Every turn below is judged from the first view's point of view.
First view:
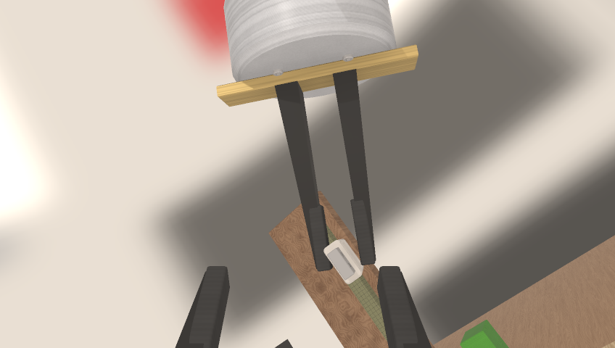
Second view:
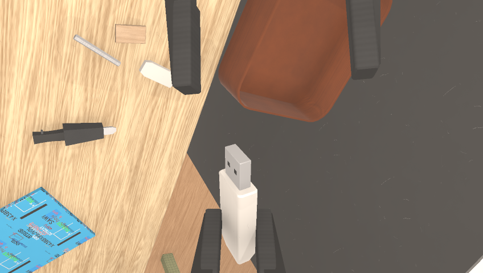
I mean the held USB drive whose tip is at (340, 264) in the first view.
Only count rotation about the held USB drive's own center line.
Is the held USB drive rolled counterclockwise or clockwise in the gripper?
counterclockwise
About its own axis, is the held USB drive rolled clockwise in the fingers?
no
